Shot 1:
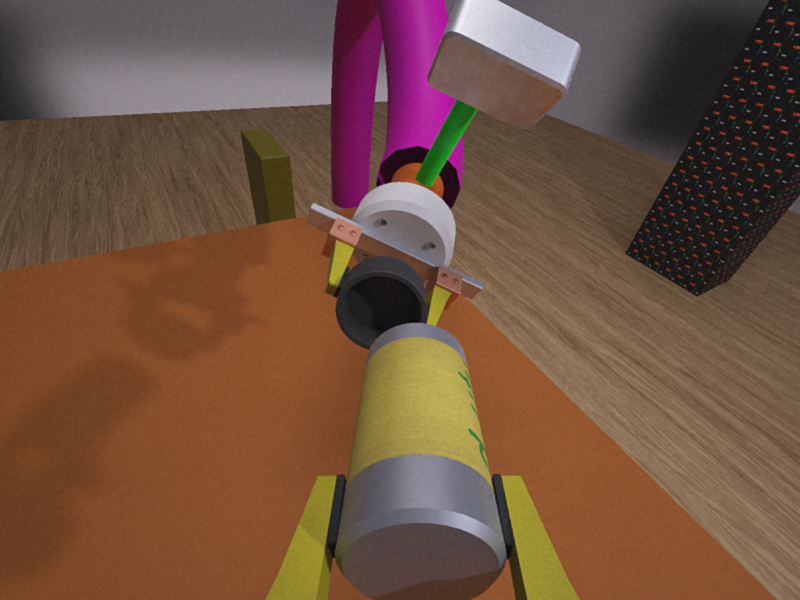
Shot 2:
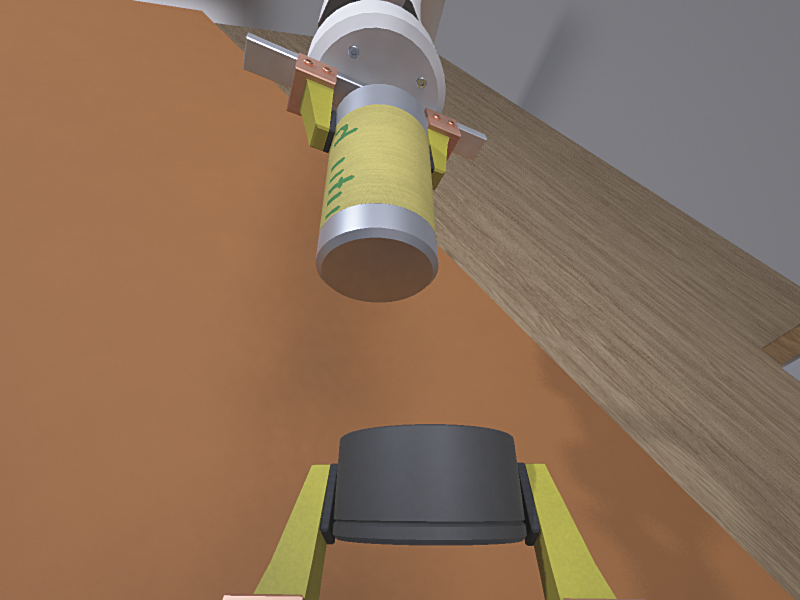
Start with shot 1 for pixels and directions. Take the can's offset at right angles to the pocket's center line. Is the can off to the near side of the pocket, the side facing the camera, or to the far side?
near
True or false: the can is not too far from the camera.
True
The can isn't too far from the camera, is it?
No, it isn't.
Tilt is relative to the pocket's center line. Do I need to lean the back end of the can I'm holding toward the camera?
Yes.
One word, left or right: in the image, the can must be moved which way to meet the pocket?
left
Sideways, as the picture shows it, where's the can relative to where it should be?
Too far right
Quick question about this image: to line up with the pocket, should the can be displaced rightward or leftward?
It should be displaced leftward.
